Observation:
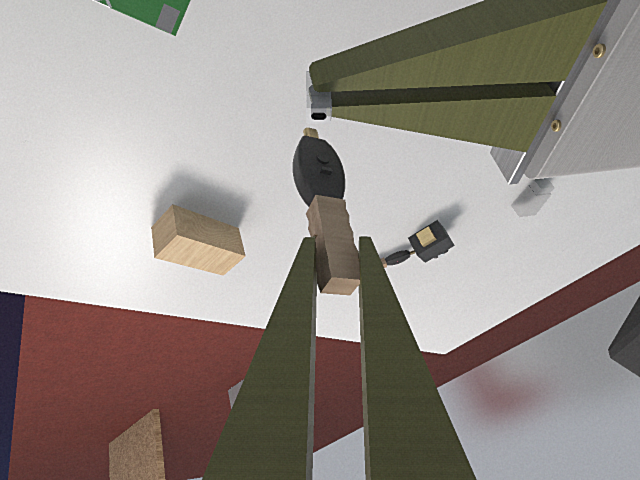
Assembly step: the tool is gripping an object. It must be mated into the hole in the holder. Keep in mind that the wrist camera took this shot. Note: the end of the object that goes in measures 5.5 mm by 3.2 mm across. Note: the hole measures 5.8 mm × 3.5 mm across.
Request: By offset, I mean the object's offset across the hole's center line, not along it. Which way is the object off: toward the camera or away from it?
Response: Away from the camera, 1 mm.
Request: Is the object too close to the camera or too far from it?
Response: Too far
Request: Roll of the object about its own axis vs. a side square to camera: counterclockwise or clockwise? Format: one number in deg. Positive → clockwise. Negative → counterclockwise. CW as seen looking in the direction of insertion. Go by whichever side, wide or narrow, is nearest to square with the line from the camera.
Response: +30
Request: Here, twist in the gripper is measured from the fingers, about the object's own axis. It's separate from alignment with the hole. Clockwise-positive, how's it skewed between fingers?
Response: +24°
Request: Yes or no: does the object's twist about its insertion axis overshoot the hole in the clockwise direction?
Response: Yes
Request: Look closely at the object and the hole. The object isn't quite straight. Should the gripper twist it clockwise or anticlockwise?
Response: anticlockwise
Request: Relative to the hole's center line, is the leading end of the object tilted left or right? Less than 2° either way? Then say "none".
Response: Left
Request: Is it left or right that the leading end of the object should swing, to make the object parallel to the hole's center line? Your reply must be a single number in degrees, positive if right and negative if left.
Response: +7
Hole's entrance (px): x=318, y=116
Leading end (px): x=310, y=131
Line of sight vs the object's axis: 40°
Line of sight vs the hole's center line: 37°
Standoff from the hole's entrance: 7 mm
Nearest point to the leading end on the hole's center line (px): x=319, y=127
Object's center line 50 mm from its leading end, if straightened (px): x=312, y=243
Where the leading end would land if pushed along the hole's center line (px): x=310, y=119
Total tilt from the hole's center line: 7°
